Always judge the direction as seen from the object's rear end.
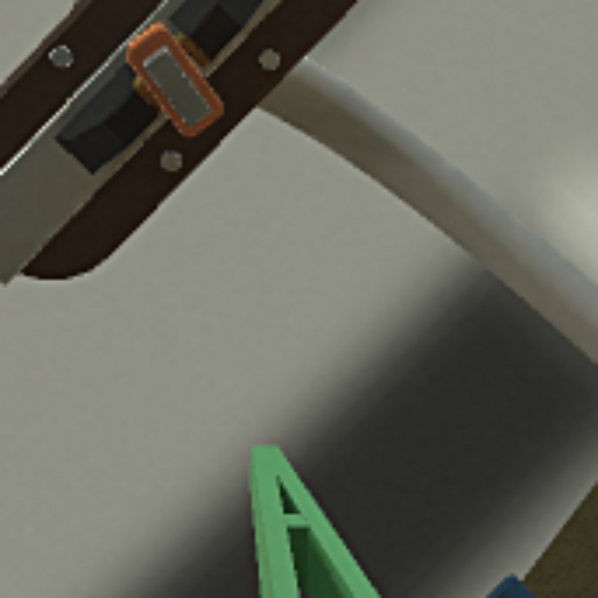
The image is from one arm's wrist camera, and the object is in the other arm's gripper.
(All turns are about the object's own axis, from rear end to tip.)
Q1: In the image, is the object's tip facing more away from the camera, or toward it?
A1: toward
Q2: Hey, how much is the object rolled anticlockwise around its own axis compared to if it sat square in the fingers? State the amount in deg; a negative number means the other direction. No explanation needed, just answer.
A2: 10
